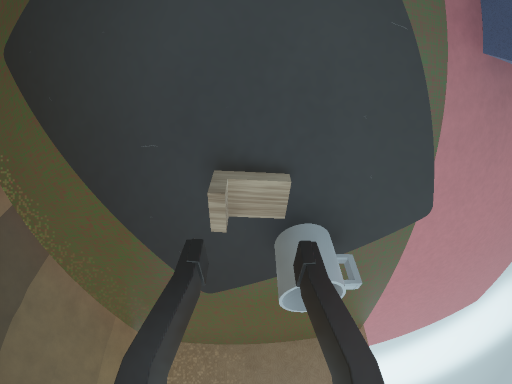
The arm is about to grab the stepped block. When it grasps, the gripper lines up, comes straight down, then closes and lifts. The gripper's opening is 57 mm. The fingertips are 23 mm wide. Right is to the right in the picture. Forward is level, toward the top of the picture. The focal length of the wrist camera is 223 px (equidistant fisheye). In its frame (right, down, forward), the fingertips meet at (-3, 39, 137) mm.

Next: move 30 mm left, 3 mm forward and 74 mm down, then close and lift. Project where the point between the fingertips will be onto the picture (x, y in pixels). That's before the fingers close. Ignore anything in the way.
(218, 184)

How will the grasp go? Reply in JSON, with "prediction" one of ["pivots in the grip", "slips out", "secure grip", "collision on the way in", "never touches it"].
{"prediction": "secure grip"}

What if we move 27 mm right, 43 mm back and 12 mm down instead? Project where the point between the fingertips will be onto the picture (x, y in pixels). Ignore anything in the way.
(285, 274)

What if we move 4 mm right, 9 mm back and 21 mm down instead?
(257, 238)

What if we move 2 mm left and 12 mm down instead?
(248, 239)

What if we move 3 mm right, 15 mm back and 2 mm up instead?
(256, 269)

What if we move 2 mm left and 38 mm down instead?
(249, 214)

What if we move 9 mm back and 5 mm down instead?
(251, 256)

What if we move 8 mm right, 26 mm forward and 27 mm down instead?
(263, 195)

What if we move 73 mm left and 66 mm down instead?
(171, 192)
